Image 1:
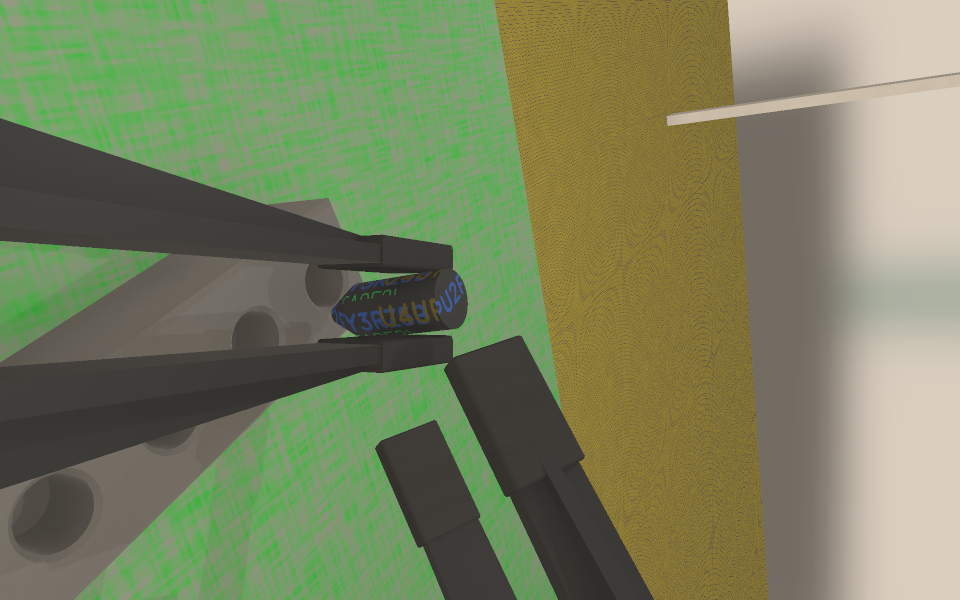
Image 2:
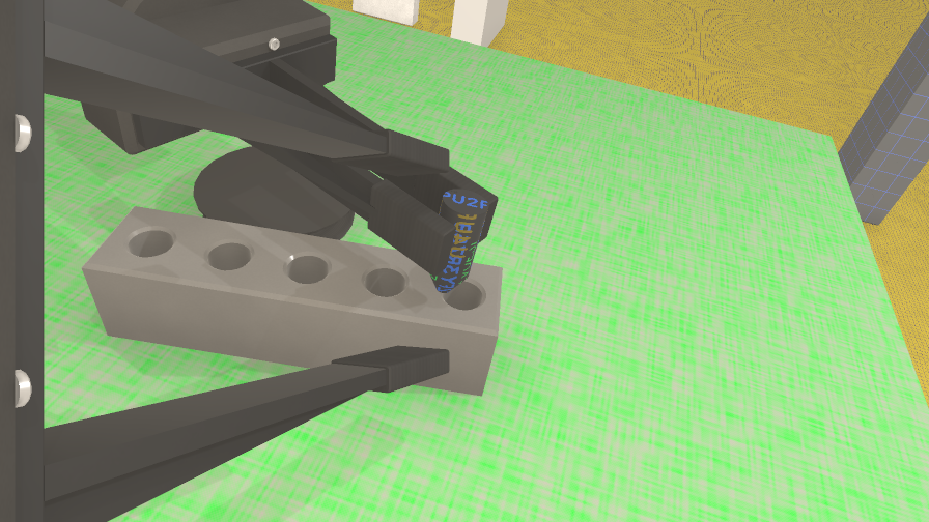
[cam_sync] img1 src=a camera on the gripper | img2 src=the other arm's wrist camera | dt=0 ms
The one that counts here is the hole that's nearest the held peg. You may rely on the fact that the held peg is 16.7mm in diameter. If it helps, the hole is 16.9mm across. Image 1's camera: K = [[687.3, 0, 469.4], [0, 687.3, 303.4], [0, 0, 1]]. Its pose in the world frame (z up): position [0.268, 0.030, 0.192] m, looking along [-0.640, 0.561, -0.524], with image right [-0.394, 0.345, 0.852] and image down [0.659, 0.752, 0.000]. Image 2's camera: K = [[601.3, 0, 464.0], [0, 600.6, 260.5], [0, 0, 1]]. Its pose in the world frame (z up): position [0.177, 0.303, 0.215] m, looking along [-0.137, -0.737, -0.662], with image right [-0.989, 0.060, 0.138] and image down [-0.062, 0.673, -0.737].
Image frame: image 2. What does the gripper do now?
Swing the held peg's back end 4° left and 5° closer to the camera, pivoting on its tip. Shift the held peg 8 mm right and 7 mm farther from the camera. Then push it straight in.
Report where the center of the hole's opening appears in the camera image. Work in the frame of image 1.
(327, 281)
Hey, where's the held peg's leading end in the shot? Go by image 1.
(338, 314)
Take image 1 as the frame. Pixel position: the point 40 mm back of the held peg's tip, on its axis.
(448, 299)
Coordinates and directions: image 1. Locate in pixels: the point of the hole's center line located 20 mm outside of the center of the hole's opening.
(377, 280)
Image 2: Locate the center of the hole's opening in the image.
(462, 292)
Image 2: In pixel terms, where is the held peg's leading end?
(442, 288)
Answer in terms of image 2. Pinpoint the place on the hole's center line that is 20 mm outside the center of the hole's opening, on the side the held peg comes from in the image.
(469, 256)
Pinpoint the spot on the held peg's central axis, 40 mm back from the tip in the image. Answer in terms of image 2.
(465, 204)
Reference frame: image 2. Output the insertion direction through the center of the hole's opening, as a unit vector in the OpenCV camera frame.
[-0.14, 0.74, 0.66]
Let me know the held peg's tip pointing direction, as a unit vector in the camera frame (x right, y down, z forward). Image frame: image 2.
[-0.22, 0.78, 0.59]
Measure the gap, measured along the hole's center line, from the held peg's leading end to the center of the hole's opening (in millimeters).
7 mm
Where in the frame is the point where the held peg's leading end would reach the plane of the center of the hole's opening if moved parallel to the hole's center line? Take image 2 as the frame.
(440, 301)
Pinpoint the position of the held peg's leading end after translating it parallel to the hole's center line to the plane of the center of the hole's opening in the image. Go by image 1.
(320, 314)
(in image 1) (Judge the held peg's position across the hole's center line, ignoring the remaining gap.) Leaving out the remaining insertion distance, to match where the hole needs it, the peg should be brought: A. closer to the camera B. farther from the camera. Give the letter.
B
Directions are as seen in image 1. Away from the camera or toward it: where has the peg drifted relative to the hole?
Toward it
